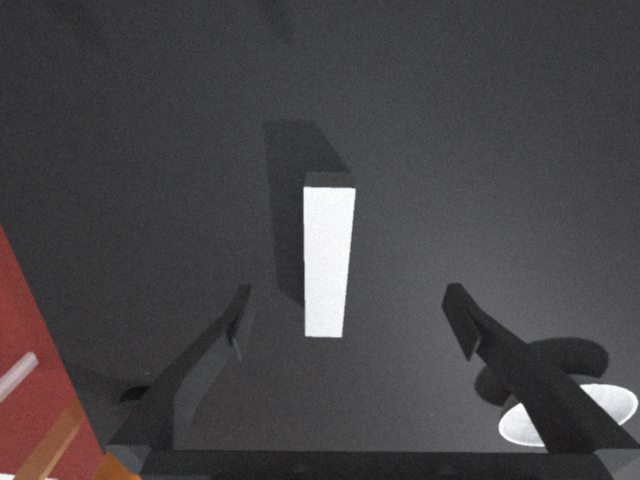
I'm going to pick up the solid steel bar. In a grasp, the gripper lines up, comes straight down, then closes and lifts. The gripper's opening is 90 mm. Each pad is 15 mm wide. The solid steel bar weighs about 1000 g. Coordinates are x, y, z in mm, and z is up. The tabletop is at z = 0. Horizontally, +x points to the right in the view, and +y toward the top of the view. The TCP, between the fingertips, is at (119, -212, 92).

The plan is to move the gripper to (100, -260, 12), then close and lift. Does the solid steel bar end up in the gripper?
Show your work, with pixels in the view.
Open fingertips: (260, 270) and (370, 269)
Their height above the table: 12 mm
Way in: clear.
The fingers overlap it by 17 mm from their tips.
Width at the pads: 32 mm
Once gripped, the pads press on it head-on.
Weight: about 1000 g
Center of mass: (325, 263), 8 mm horizontally from the middle of where it's gripped
The pads can hold that.
Answer: Yes.
